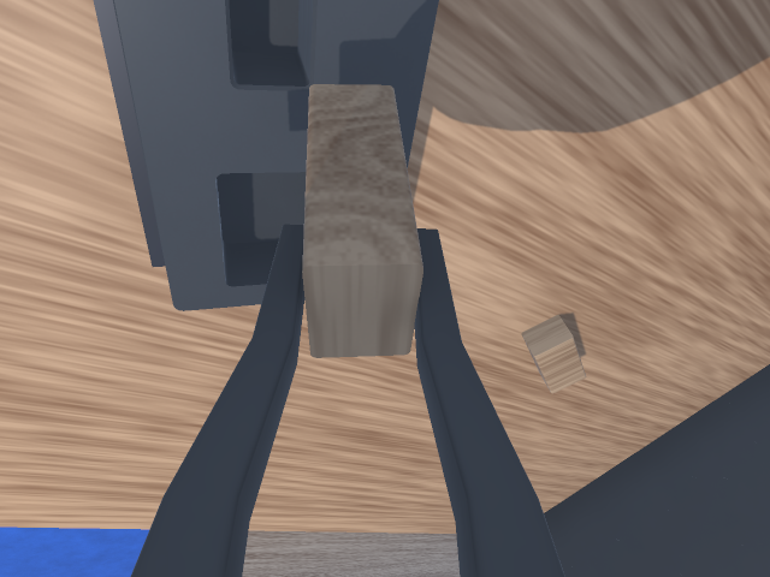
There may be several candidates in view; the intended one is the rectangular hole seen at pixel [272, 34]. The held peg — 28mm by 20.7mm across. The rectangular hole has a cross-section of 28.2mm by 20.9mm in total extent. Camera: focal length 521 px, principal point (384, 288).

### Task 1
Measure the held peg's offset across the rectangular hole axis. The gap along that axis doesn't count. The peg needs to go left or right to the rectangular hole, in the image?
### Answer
Left

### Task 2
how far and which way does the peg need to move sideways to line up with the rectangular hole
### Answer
10.0 mm left

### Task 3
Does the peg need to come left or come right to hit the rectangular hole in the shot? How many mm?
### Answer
Left, 10.0 mm

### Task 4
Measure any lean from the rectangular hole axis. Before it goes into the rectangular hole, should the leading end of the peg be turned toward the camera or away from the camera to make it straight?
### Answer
away

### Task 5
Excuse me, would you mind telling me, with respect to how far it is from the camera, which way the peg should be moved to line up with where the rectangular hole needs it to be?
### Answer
Nearer the camera

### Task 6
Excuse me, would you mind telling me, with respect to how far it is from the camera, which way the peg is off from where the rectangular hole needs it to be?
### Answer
Too far from the camera

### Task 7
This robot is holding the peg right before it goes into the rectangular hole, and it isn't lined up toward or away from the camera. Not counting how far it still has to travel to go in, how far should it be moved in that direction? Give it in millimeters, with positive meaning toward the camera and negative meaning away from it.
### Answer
+21.9 mm

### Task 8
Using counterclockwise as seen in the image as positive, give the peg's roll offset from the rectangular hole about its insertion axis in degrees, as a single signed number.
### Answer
6

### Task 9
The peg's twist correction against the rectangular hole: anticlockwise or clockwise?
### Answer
The twist correction is clockwise.

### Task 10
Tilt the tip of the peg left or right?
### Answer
Left

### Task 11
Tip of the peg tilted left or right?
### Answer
Right
